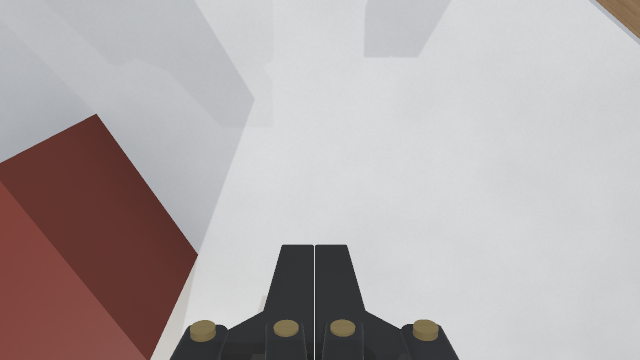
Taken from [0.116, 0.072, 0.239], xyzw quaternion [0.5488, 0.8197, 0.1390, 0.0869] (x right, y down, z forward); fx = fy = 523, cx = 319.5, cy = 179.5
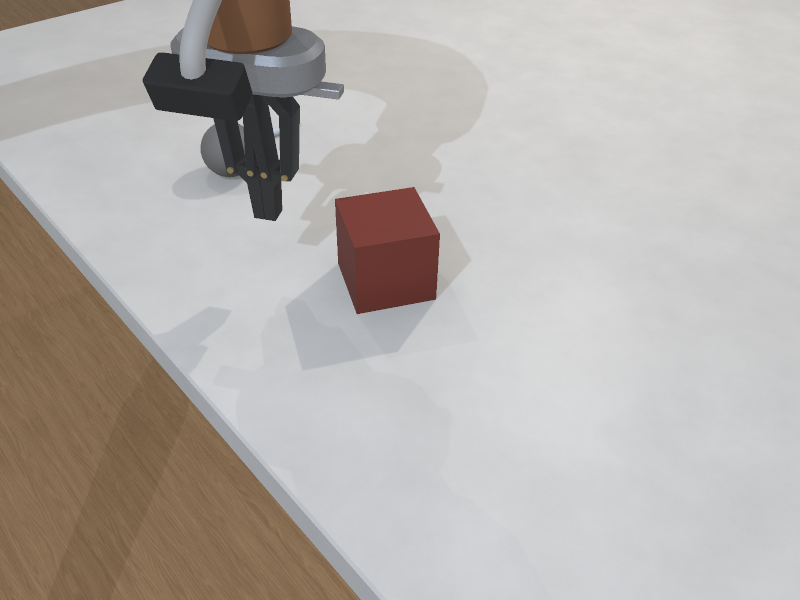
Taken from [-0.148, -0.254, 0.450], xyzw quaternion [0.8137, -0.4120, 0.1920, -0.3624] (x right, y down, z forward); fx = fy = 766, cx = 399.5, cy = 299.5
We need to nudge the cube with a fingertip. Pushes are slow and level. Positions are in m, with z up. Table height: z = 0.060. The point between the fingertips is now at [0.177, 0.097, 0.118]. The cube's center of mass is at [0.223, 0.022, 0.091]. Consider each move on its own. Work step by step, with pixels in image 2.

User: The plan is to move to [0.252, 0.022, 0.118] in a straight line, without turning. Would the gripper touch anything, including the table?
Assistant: Path of the gripper's tip: [268, 213] to [408, 202]
Height above the table: 0.058 m to 0.058 m
After 0.040 m, a finger hits the cube at [335, 200].
Answer: Yes

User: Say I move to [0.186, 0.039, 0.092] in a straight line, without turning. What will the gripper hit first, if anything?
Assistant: Path of the gripper's tip: [268, 213] to [337, 264]
Height above the table: 0.058 m to 0.032 m
After 0.052 m, a finger hits the cube at [344, 223].
Answer: The cube
